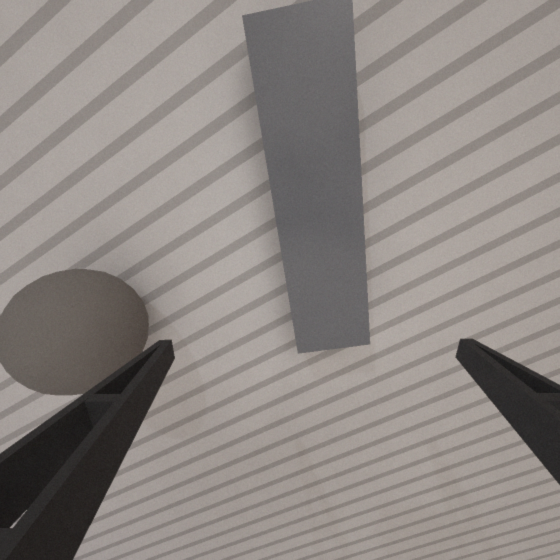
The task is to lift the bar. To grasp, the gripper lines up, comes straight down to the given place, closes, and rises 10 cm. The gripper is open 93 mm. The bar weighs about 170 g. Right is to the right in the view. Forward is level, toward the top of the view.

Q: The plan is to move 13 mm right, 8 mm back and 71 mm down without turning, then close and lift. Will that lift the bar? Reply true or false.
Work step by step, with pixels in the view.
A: Open fingertips: (242, 287) and (405, 286)
Their height above the table: 22 mm
Way in: clear.
The fingers overlap it by 3 mm from their tips.
Width at the pads: 45 mm
Once gripped, the pads press on it about 5° from head-on.
Weight: about 170 g
Center of mass: (316, 209), 42 mm horizontally from the middle of where it's gripped
The pads can hold that.
Answer: true
